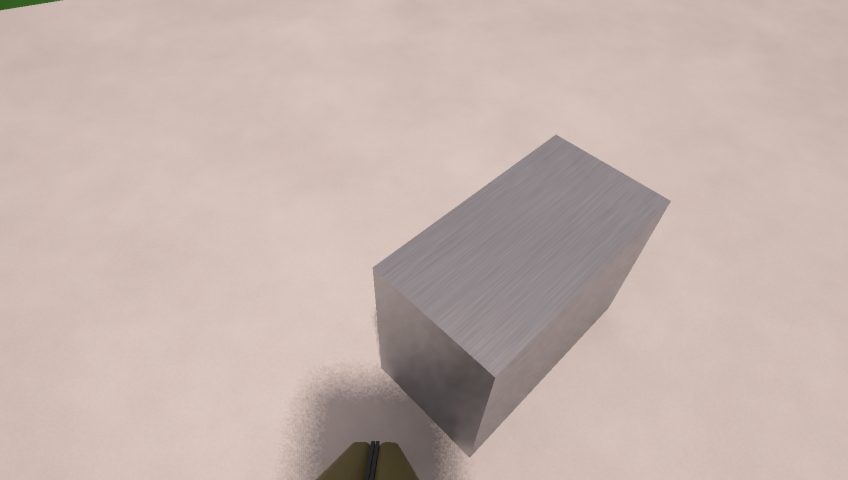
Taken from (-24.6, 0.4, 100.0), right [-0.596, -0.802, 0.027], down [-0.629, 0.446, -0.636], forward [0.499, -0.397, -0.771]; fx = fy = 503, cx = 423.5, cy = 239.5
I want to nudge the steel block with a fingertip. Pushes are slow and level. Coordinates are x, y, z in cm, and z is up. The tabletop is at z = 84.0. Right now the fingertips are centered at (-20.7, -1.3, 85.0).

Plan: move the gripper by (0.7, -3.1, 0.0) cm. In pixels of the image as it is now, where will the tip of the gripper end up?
(447, 384)

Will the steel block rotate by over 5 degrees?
No.

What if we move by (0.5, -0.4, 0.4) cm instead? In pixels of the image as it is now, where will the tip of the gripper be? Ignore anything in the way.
(378, 436)

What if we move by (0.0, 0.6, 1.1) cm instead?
(354, 464)

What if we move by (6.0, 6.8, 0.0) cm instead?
(64, 434)
